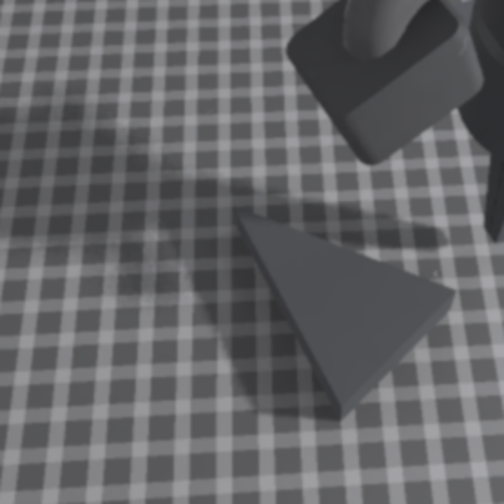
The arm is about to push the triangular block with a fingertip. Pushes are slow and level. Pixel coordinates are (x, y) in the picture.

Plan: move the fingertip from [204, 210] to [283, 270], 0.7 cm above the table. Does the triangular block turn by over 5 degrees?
Yes.
